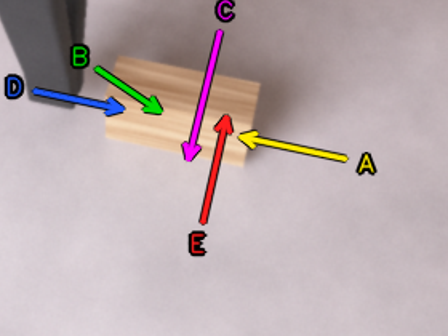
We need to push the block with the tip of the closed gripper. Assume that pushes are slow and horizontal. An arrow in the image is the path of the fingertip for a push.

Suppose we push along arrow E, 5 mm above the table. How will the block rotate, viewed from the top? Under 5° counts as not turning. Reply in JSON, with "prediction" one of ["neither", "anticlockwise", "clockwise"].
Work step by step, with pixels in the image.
The push goes from (203, 221) to (226, 118).
In the image, it goes mostly up.
The center of mass is at (180, 111). Projected to the push's height, it's at (179, 124).
The push's line passes right of the center of mass.
Pushing up, right of the center of mass, turns it counterclockwise.
Answer: {"prediction": "anticlockwise"}
